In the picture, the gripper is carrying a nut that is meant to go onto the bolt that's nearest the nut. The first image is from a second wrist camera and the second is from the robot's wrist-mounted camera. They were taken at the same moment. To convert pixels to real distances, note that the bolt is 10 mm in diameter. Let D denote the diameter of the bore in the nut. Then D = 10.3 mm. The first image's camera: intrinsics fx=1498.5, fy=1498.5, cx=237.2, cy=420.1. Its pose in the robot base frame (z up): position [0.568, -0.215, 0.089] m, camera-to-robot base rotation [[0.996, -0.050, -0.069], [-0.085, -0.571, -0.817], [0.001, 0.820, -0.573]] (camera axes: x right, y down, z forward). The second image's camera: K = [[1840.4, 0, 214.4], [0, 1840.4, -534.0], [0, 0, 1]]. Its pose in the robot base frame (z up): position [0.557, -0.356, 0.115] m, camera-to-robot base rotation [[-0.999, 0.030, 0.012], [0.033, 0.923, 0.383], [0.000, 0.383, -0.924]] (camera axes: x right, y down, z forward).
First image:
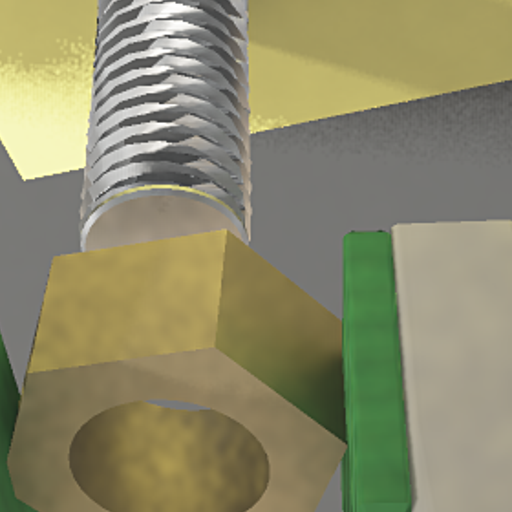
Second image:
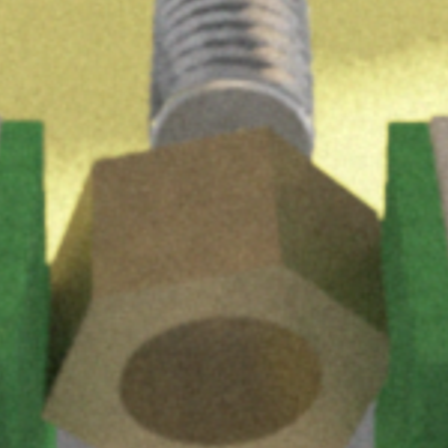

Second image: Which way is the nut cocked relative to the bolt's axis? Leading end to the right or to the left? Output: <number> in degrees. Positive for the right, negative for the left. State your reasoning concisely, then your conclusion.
Leading end at [211, 238]
10 mm back along its center line: [223, 411]
If it were straight, that would be at [211, 395]
The difference has a component of 12.0 px to the right
At about 20.37 px/mm, that's 12.0 / 20.37 = 0.6 mm
Its back end leans asin(0.6 / 10) = 3° that way, so its leading end points to the left
Answer: -3
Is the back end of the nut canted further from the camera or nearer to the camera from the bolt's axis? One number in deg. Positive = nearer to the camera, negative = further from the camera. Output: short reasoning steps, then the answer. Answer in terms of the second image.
Leading end at [211, 238]
10 mm back along its center line: [223, 411]
If it were straight, that would be at [211, 395]
The difference has a component of 17.0 px further from the camera
At about 14.84 px/mm, that's 17.0 / 14.84 = 1.1 mm
Its back end leans asin(1.1 / 10) = 6° that way, so its leading end points nearer to the camera
Answer: -6
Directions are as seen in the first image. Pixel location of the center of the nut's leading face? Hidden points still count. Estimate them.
[184, 347]
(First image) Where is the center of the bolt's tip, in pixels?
[164, 250]
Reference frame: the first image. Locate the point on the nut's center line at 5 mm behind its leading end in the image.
[175, 416]
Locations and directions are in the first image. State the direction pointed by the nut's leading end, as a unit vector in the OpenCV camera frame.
[0.06, -0.75, 0.66]
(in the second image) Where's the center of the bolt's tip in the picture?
[232, 149]
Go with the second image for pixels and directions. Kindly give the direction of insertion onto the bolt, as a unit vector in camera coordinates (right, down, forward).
[0.00, -0.38, 0.92]
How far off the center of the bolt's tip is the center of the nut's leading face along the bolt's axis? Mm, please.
6.8 mm
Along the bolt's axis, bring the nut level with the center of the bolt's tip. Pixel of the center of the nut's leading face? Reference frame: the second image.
[211, 146]
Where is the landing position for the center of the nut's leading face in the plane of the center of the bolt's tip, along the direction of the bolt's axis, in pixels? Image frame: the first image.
[186, 252]
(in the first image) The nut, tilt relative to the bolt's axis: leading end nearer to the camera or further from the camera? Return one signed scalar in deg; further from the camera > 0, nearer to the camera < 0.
6
